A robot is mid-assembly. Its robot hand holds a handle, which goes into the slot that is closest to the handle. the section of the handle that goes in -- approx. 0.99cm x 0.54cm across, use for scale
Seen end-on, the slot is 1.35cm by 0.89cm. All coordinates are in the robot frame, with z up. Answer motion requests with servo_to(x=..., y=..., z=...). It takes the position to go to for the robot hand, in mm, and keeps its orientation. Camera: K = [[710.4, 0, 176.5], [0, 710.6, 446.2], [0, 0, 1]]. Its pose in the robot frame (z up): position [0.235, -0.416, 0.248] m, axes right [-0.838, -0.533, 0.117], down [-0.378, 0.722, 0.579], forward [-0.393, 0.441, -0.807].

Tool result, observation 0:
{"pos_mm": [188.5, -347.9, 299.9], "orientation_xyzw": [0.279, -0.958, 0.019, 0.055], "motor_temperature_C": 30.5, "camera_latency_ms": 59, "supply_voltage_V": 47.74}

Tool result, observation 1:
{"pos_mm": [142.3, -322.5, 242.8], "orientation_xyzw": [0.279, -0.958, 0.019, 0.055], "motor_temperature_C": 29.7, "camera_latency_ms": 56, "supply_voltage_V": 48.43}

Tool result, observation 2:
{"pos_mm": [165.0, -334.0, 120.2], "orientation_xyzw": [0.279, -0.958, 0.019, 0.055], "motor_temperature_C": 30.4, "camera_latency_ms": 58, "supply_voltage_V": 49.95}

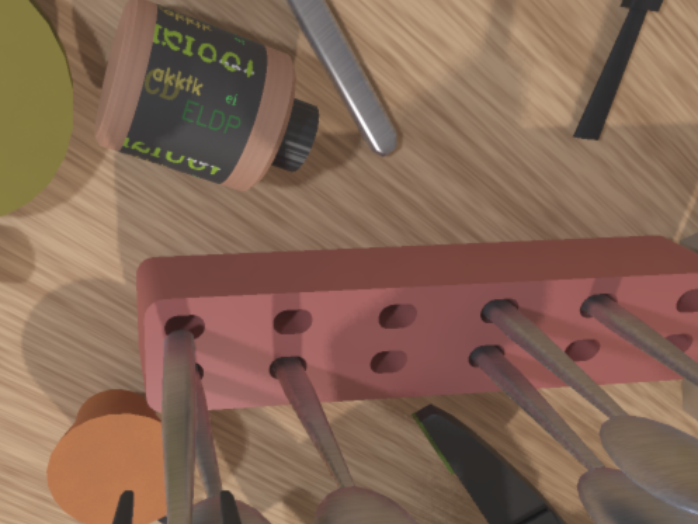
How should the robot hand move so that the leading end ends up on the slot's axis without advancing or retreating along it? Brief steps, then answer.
Now at [165.0, -334.0, 120.2]
Move by [-1.2, -2.2, 0.0]
x: 165.0 - 1.2 = 163.8
y: -334.0 - 2.2 = -336.2
z: 120.2 + 0.0 = 120.2
=> servo_to(x=163.8, y=-336.2, z=120.2)

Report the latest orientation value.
[0.279, -0.958, 0.019, 0.055]

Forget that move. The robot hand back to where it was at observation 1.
servo_to(x=142.3, y=-322.5, z=242.8)
